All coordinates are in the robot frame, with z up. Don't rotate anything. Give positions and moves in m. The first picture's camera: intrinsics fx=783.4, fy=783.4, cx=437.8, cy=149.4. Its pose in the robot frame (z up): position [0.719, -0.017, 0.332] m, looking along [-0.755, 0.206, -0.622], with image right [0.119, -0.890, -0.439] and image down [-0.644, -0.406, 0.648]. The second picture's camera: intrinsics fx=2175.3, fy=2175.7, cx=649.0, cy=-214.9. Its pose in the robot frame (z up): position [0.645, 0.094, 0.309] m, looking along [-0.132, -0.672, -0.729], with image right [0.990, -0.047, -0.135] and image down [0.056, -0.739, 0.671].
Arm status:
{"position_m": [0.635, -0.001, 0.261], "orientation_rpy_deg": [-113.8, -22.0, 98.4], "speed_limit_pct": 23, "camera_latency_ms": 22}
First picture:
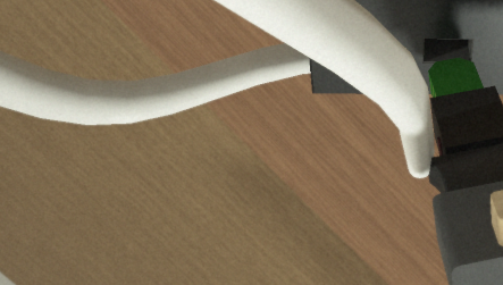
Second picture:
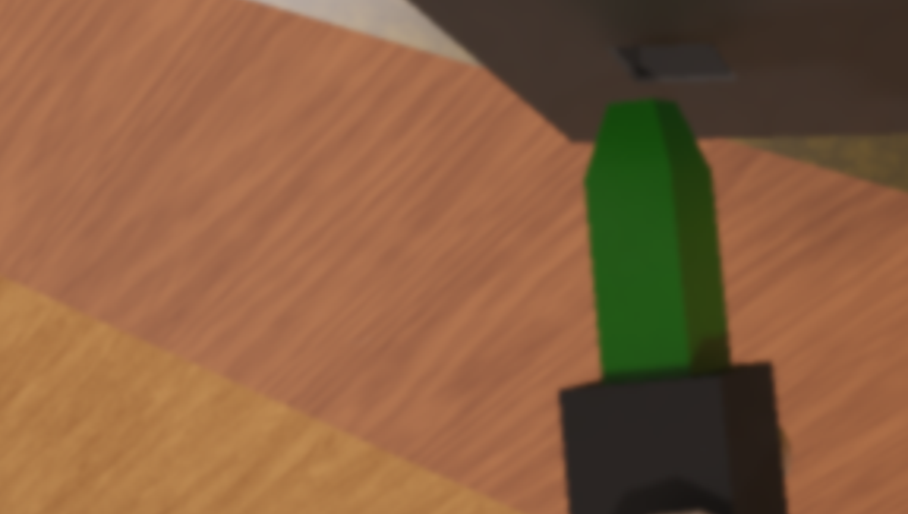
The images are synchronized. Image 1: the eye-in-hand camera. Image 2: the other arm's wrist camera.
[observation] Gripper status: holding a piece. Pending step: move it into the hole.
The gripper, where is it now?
[0.635, -0.001, 0.261]

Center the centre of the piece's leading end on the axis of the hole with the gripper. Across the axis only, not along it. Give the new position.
[0.636, -0.001, 0.261]
